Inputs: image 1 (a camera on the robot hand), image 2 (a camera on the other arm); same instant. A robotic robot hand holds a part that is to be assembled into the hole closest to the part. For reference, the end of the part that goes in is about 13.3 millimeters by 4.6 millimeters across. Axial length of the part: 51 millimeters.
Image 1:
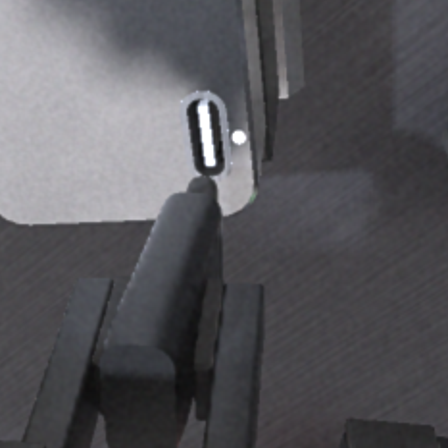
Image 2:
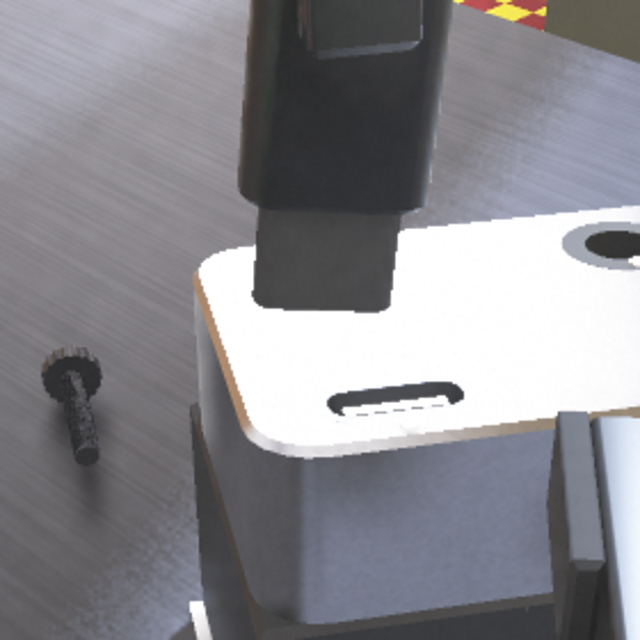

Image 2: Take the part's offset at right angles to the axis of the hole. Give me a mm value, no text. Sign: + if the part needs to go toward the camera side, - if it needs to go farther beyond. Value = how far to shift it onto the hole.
-2
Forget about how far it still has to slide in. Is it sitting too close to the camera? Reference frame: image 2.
Yes
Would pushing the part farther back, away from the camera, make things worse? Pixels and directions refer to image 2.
No
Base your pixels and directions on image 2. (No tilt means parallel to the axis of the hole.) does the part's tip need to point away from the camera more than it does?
yes
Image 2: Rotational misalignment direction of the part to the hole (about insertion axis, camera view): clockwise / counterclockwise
clockwise
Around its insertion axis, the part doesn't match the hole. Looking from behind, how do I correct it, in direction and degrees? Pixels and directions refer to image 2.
Counter-clockwise by 5°
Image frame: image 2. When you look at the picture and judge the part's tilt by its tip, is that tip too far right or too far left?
The tip is too far left.
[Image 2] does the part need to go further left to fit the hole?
no
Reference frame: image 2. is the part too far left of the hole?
yes
